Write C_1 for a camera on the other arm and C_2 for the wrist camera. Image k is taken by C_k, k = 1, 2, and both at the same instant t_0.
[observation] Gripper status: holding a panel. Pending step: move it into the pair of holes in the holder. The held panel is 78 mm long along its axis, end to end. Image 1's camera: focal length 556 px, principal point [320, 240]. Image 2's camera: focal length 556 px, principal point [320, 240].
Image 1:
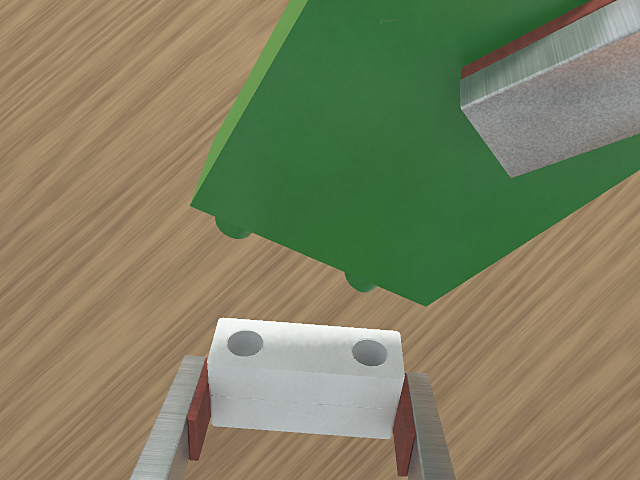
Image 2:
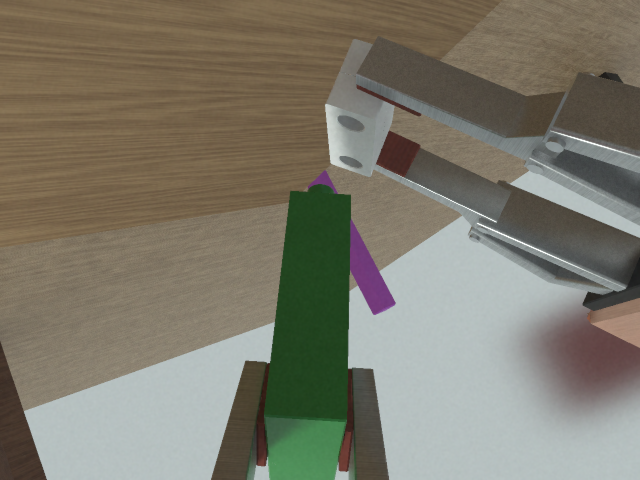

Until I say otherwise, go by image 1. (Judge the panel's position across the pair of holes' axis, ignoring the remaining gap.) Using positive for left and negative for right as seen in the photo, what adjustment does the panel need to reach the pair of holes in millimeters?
-3.6 mm
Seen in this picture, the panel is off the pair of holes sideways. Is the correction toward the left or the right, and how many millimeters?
Toward the right, 3.6 mm
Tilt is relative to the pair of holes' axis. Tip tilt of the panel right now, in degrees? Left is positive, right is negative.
+25°
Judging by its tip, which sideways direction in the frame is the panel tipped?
Left
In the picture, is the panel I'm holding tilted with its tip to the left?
Yes
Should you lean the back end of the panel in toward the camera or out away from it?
away
